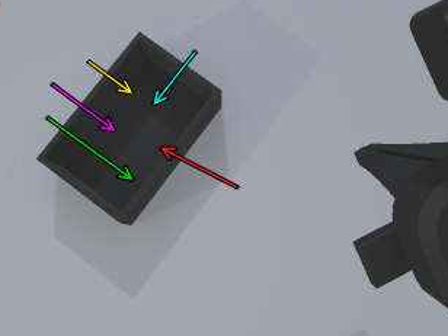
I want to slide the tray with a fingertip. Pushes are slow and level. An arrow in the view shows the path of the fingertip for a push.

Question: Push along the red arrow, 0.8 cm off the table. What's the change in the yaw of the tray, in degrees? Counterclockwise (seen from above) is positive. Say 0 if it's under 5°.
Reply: 0

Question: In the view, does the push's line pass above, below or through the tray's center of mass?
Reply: Through it

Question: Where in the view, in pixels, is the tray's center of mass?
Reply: [136, 132]

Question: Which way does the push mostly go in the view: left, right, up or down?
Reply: left

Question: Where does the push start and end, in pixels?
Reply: From [237, 187] to [162, 148]
